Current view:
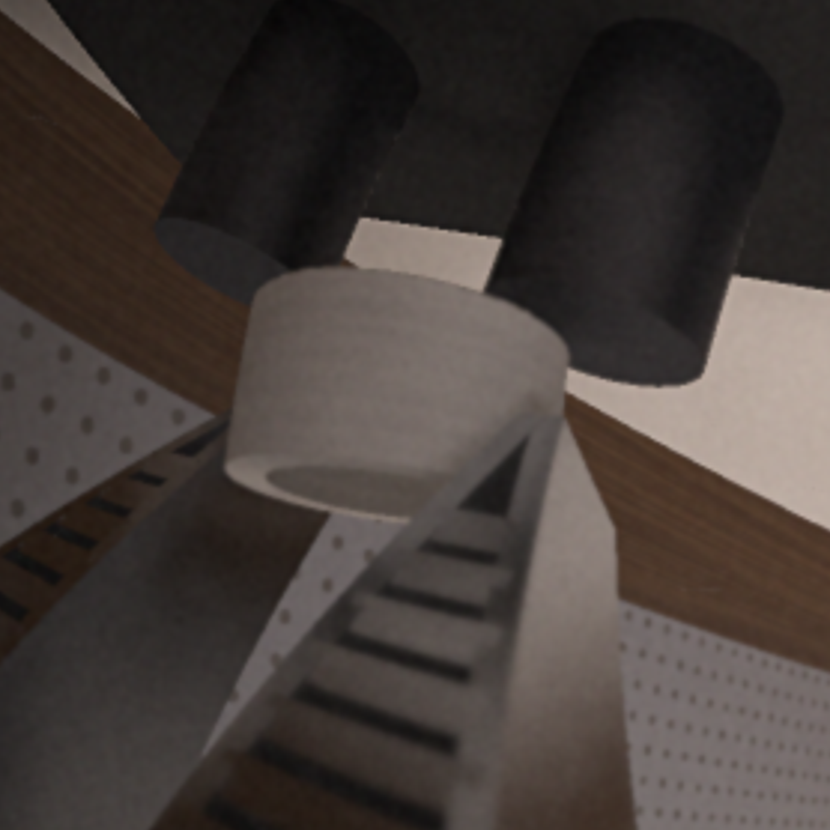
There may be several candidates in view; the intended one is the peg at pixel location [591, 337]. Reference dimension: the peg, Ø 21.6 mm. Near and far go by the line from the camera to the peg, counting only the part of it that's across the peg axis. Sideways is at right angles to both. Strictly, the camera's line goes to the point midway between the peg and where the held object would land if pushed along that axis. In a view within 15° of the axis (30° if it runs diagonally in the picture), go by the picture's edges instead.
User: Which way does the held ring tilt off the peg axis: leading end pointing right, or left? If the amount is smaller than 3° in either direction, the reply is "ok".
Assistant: Left
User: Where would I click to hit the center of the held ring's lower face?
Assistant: [410, 334]
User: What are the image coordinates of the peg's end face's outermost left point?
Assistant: [481, 294]
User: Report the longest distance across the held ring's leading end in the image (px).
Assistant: 320
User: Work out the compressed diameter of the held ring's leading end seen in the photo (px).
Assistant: 106
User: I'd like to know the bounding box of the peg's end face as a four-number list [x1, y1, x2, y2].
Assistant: [481, 277, 705, 387]
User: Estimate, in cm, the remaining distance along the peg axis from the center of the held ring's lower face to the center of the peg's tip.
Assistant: 0.49 cm
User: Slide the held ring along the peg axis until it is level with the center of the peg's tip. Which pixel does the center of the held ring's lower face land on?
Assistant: [429, 282]
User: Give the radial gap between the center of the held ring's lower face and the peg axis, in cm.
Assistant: 1.60
